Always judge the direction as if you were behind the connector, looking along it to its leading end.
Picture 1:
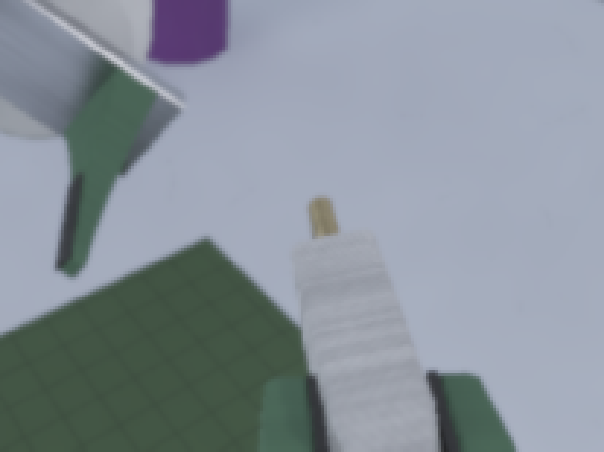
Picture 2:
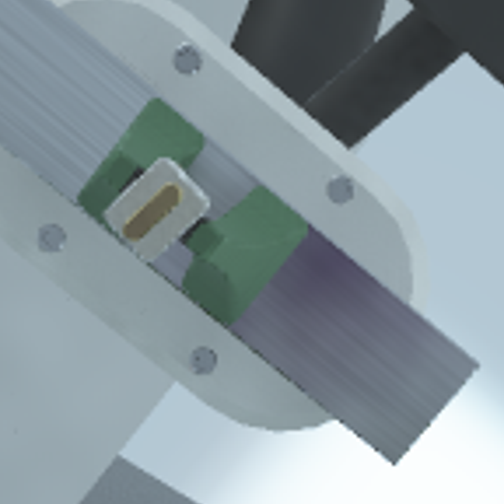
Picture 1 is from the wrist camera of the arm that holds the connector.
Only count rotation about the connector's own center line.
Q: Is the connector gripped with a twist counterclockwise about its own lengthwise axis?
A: yes
